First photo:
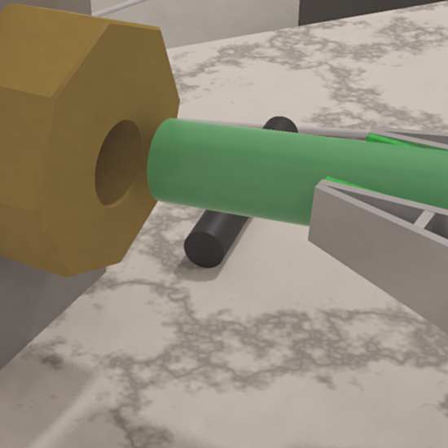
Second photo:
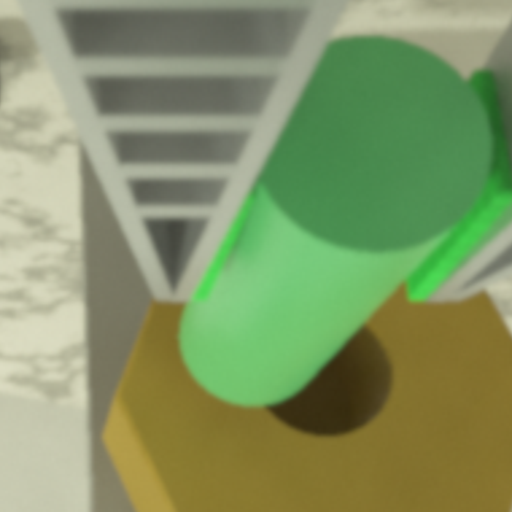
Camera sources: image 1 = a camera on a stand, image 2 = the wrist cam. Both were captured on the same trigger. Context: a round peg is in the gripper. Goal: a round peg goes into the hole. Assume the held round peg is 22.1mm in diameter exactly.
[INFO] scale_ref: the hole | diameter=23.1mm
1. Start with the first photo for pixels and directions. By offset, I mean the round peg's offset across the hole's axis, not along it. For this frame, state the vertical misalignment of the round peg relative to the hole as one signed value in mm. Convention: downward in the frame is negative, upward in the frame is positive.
+4 mm
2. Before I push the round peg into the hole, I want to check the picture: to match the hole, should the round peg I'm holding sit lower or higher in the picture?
lower
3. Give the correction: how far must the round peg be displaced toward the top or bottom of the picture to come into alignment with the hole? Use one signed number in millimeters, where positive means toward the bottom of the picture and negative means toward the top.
+4 mm
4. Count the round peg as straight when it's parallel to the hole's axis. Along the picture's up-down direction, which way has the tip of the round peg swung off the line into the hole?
Downward
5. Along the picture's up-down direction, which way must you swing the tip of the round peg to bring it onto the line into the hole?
Upward
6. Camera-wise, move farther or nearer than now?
Nearer
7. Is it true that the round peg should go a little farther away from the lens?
No
